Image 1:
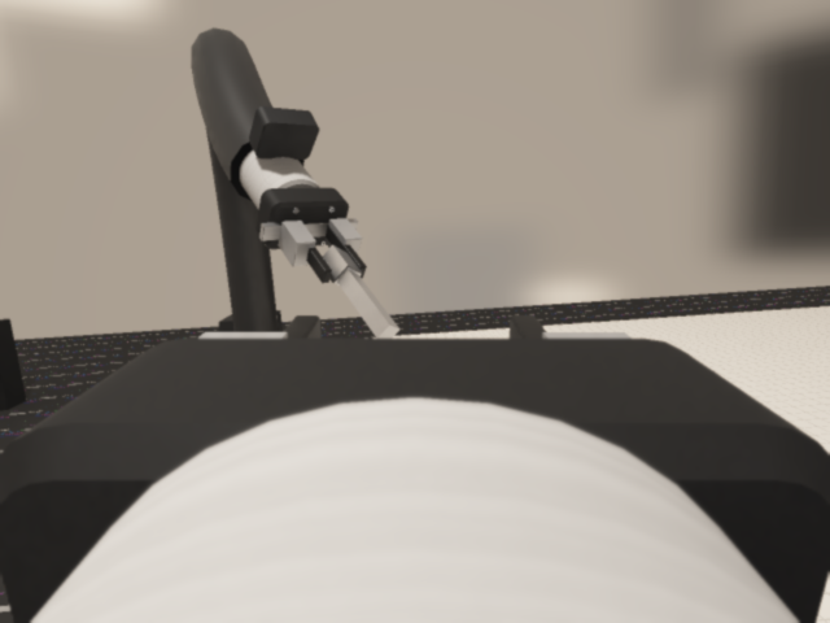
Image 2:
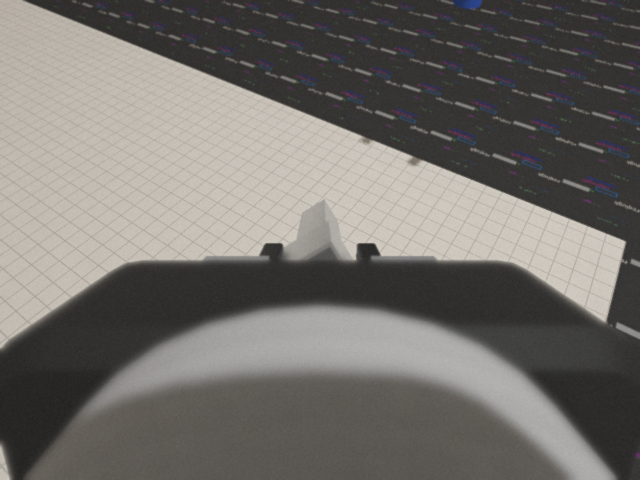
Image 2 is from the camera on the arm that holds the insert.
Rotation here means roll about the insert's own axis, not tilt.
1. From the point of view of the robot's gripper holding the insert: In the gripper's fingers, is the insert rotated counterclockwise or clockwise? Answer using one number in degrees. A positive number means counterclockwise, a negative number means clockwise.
31

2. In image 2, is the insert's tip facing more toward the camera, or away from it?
away

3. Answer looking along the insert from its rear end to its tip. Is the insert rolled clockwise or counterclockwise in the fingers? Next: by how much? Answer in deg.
31 deg counterclockwise

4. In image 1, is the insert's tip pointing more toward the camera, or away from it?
toward

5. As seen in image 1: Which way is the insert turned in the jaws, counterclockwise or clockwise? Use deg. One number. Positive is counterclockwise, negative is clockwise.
-31
